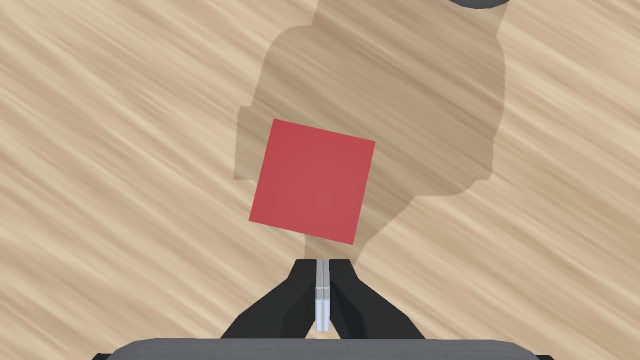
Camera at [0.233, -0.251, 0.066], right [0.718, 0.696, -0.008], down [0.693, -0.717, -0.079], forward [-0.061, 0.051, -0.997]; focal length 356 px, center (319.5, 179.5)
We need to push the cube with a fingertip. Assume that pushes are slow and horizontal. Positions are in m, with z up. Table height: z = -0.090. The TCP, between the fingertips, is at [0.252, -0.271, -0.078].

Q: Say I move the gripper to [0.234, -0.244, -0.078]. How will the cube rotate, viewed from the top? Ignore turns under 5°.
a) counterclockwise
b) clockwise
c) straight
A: a
